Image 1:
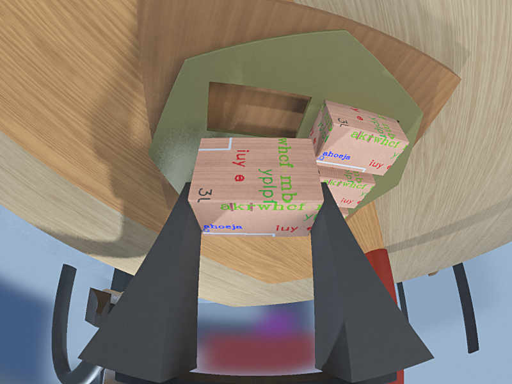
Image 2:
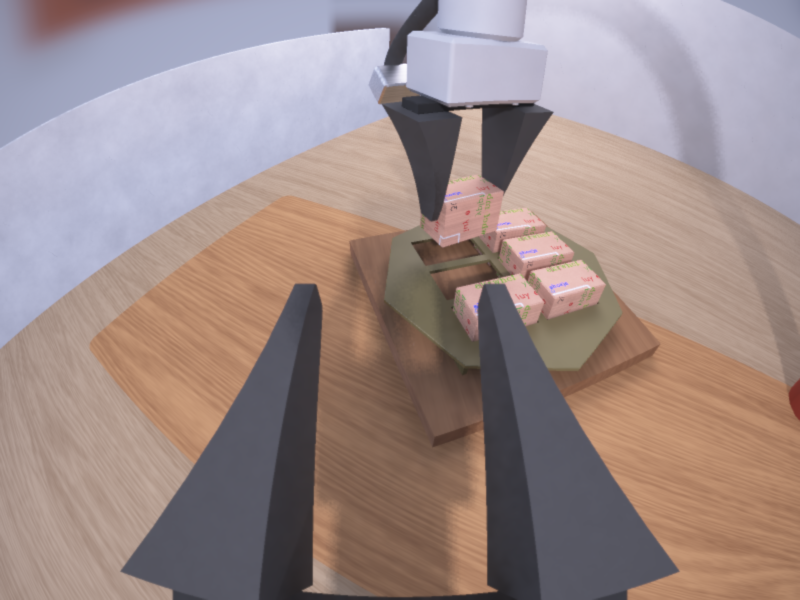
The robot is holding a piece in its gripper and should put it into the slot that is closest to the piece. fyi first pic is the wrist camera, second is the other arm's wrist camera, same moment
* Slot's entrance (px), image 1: [256, 113]
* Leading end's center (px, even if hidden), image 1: [256, 159]
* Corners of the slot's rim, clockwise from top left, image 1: [209, 81], [312, 97], [294, 141], [206, 130]
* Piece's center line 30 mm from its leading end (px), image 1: [255, 216]
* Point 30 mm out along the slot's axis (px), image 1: [256, 156]
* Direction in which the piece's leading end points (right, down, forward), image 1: [0.01, -0.81, 0.58]
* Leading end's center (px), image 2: [458, 229]
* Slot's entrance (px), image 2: [447, 248]
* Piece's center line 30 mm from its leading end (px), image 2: [463, 191]
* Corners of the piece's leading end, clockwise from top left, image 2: [421, 227], [472, 213], [495, 231], [442, 247]
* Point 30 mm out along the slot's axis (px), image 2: [451, 214]
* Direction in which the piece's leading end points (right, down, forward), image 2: [-0.01, 0.72, 0.69]
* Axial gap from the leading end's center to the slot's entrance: 22.9 mm
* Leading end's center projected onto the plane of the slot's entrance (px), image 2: [455, 254]
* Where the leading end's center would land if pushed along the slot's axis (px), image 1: [256, 128]
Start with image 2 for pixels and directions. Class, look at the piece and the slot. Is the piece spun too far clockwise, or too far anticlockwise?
anticlockwise
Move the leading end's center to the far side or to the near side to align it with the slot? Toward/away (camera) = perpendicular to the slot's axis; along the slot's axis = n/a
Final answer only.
Far side
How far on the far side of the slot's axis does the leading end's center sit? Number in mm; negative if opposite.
-7.5
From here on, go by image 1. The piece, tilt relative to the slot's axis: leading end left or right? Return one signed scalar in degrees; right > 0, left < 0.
0.4
